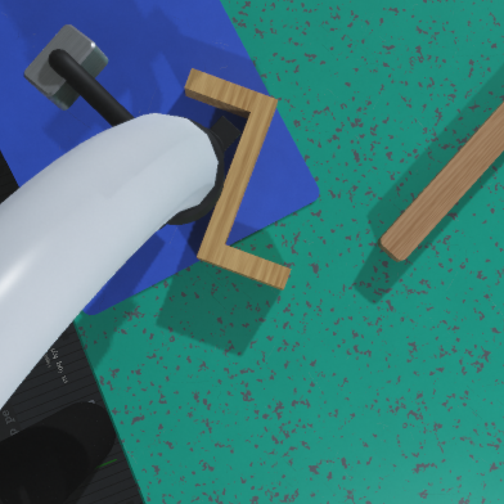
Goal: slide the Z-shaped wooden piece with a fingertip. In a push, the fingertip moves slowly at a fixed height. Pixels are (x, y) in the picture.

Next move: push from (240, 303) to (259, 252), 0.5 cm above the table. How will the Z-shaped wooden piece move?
It slides, and turns counterclockwise by about 10° (seen from above).

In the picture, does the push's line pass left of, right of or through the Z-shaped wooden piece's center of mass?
Right of it

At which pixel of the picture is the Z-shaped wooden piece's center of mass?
(237, 180)
